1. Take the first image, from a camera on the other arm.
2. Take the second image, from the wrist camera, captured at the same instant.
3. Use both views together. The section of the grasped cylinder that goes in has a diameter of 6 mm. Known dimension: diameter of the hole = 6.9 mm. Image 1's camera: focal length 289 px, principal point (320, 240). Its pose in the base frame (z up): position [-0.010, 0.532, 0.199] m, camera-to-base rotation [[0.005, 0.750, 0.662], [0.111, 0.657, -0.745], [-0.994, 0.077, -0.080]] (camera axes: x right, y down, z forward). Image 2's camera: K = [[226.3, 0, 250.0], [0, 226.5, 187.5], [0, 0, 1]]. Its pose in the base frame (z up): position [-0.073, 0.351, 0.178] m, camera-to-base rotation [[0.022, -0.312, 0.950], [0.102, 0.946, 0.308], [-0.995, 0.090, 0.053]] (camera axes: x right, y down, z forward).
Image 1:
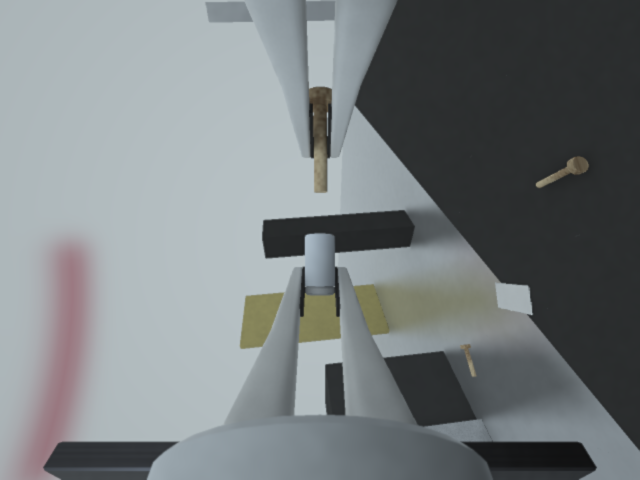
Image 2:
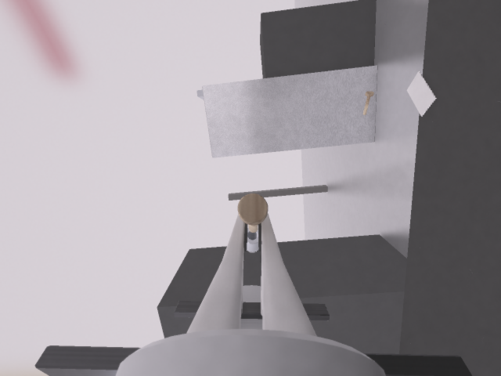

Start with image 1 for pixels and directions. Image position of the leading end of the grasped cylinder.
(320, 192)
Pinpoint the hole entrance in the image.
(320, 235)
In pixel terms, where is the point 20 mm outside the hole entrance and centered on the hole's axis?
(320, 192)
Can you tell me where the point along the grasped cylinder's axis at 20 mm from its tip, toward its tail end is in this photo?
(320, 147)
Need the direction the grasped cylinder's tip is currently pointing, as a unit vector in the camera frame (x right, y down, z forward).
[0.01, 1.00, 0.01]
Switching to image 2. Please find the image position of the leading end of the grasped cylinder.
(253, 228)
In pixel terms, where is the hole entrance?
(252, 235)
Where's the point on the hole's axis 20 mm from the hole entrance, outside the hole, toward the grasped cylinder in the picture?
(252, 225)
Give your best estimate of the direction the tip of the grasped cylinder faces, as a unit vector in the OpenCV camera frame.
[0.02, 0.39, 0.92]
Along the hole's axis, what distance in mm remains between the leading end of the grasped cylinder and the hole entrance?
19.4 mm
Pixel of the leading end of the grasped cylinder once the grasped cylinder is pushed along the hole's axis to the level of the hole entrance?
(253, 237)
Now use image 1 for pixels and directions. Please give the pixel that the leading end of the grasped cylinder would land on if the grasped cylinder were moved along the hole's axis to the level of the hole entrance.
(320, 235)
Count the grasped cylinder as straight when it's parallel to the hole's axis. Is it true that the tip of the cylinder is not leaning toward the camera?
Yes
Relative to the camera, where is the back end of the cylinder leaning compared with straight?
Toward the camera
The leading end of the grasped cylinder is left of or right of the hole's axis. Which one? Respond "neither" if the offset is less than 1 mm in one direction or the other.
neither
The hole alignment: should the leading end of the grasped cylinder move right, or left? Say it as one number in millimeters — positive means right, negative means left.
-0.4
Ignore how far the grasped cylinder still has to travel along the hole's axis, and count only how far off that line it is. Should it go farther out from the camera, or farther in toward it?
Farther out from the camera, 1.7 mm.
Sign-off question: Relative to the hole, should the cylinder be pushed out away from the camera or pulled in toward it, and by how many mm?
Out away from the camera, 1.7 mm
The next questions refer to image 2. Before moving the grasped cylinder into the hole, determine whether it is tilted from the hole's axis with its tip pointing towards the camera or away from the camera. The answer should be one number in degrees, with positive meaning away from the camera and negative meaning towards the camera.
+8
